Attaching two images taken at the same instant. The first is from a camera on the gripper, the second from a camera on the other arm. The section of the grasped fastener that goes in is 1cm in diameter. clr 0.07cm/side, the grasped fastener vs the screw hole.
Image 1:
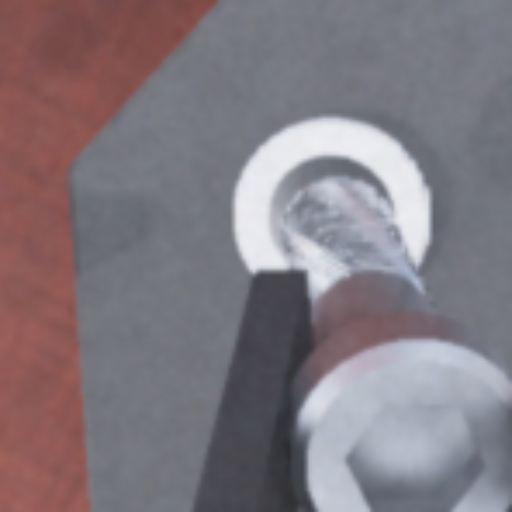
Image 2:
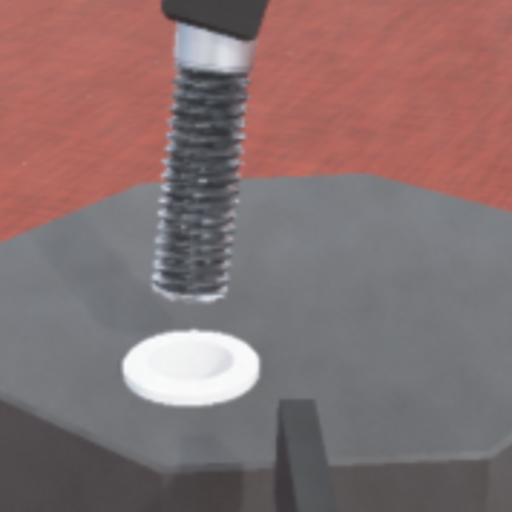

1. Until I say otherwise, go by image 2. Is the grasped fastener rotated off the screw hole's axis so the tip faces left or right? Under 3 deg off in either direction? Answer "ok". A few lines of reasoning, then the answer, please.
Tip at (188, 293)
20 mm back along its center line: (206, 131)
If it were straight, that would be at (185, 138)
The difference has a component of 20.9 px right
At about 8.31 px/mm, that's 20.9 / 8.31 = 2.5 mm
Its rear end leans asin(2.5 / 20) = 7° that way, so its tip points left
=> left

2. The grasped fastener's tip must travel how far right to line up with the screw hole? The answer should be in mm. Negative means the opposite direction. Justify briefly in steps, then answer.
Tip at (188, 293), screw hole at (190, 360)
Gap along the axis ≈ 8.7 mm
Pushed straight in, it lands at (190, 355)
Its miss has a component of 0.4 px left
Scale that way ≈ 7.76 px/mm
Offset = 0.4 / 7.76 = 0.1 mm
=> +0.1

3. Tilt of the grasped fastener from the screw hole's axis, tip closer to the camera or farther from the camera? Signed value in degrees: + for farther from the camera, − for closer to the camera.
-11

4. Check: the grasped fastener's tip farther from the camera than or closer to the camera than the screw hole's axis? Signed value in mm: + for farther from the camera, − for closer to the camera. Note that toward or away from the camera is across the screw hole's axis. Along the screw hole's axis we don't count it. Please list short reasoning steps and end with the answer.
Tip at (188, 293), screw hole at (190, 360)
Gap along the axis ≈ 8.7 mm
Pushed straight in, it lands at (190, 355)
Its miss has a component of 5.1 px farther from the camera
Scale that way ≈ 3.57 px/mm
Offset = 5.1 / 3.57 = 1.4 mm
=> +1.4
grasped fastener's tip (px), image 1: (338, 232)
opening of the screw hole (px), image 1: (331, 218)
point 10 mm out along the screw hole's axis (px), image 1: (319, 234)
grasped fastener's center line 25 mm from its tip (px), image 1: (368, 321)
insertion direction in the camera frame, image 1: [0.00, -0.21, 0.98]
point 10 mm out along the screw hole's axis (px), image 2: (189, 288)
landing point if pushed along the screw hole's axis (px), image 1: (348, 218)
